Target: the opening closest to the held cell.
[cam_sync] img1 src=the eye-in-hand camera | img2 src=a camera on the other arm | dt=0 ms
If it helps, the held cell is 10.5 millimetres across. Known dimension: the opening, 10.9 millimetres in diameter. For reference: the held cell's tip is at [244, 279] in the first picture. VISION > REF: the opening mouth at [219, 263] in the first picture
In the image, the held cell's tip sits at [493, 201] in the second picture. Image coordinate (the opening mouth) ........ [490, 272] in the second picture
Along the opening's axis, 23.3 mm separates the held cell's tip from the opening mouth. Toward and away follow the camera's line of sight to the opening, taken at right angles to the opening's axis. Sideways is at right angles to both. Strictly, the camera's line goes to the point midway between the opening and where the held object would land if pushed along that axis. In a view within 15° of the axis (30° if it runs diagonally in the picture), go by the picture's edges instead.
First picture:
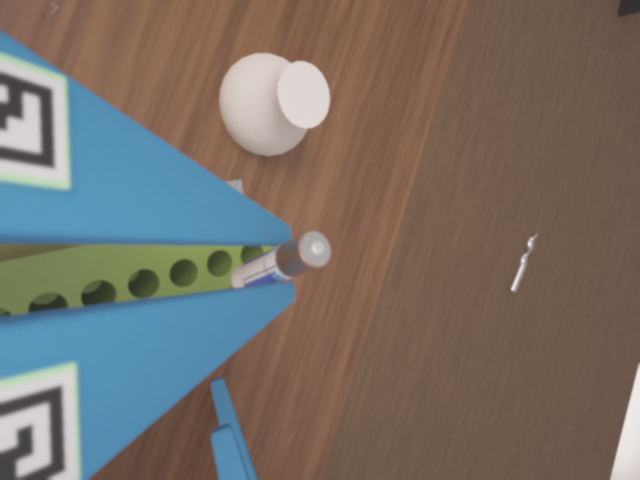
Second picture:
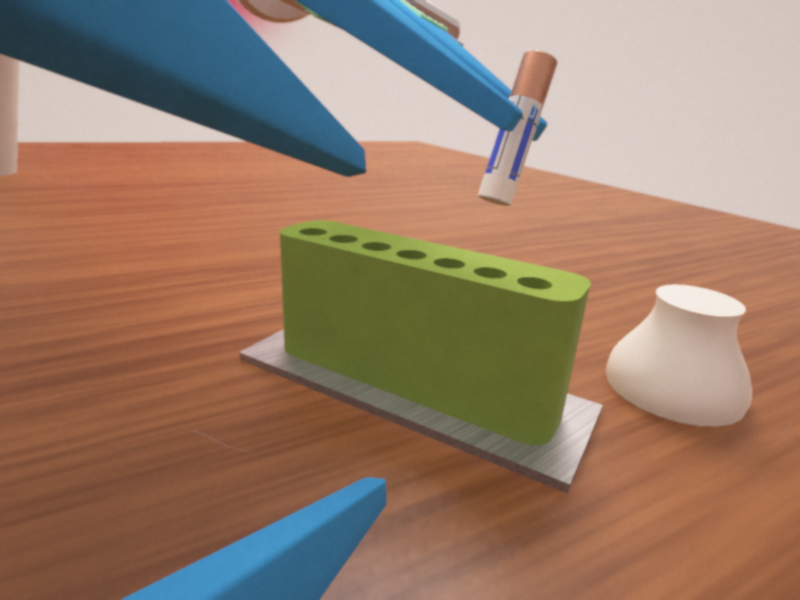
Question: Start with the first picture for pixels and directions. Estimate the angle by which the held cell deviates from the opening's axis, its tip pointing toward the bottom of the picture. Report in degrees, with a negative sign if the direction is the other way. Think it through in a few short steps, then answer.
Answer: Tip at [244, 279]
30 mm back along its center line: [289, 260]
If it were straight, that would be at [291, 299]
The difference has a component of 34.9 px toward the top of the picture
At about 3.41 px/mm, that's 34.9 / 3.41 = 10.2 mm
Its rear end leans asin(10.2 / 30) = 20° that way, so its tip points toward the bottom of the picture
So: 20
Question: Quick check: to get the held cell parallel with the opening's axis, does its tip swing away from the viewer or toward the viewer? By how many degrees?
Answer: 9° toward
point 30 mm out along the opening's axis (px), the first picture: [256, 277]
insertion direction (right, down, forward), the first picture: [-0.59, -0.13, 0.80]
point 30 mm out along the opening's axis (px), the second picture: [502, 179]
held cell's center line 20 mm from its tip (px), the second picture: [514, 137]
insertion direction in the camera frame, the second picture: [-0.05, 0.92, 0.39]
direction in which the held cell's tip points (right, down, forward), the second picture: [-0.30, 0.95, 0.10]
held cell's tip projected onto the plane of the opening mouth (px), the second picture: [485, 273]
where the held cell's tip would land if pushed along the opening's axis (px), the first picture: [217, 268]
